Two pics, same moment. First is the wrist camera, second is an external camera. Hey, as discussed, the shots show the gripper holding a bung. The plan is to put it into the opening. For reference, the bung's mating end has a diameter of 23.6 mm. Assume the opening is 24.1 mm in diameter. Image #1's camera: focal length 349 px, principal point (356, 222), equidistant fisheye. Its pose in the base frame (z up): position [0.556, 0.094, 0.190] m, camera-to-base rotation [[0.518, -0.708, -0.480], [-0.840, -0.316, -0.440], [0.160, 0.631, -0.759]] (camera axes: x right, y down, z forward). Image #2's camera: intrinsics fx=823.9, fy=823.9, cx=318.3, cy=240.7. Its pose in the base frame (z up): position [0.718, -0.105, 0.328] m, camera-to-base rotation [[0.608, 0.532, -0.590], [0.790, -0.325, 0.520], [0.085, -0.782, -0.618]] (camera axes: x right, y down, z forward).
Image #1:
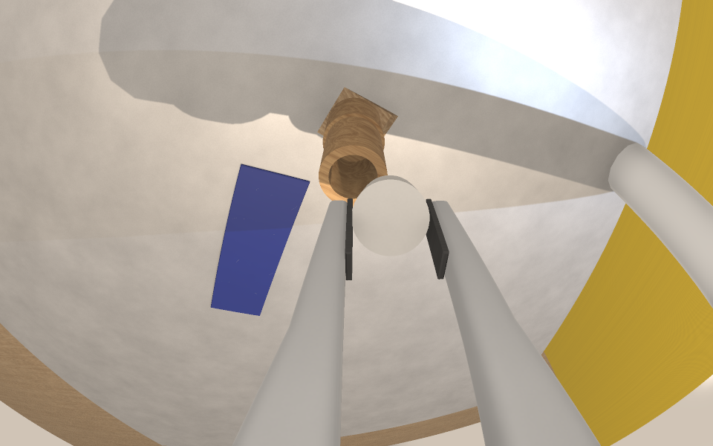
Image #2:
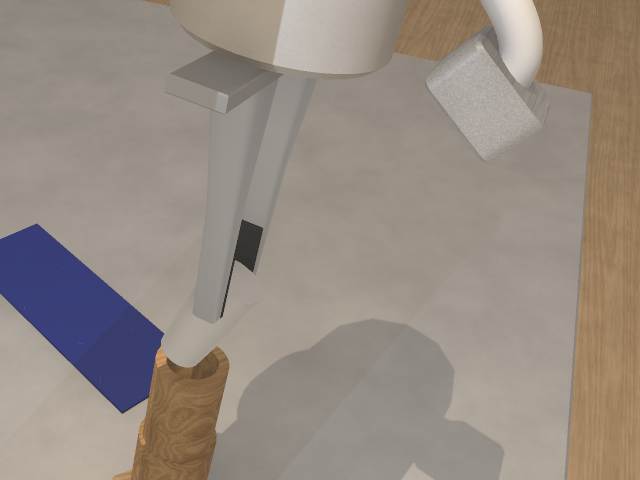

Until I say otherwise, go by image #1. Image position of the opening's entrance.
(353, 177)

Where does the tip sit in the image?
(389, 197)

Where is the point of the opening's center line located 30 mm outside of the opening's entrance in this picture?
(352, 209)

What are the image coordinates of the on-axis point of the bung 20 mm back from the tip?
(389, 204)

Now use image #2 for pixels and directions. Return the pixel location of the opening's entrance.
(192, 361)

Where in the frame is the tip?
(180, 349)

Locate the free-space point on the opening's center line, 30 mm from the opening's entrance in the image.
(203, 309)

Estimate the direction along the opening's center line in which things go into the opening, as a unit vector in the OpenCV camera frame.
[-0.23, 0.83, 0.51]

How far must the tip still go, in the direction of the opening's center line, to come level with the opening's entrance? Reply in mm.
18.2 mm

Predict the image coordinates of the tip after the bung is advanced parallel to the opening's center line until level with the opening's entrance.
(174, 381)

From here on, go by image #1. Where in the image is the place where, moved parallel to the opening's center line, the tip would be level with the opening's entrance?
(386, 178)

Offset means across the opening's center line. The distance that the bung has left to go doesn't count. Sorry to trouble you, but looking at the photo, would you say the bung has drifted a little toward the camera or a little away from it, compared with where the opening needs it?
away

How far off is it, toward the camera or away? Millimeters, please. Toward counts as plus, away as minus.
-1.9 mm

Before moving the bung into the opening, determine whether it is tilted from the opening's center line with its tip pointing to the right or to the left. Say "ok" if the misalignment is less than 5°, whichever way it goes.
ok

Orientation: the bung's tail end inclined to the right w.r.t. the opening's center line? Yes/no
no

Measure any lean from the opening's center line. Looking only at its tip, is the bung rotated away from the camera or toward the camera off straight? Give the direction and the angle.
Away from the camera, 21°

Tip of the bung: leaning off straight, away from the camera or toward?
Away

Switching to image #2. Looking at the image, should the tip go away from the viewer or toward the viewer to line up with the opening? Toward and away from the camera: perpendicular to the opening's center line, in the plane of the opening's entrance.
away

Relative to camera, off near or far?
Near

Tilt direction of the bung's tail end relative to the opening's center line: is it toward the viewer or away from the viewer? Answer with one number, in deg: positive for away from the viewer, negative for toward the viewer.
-3
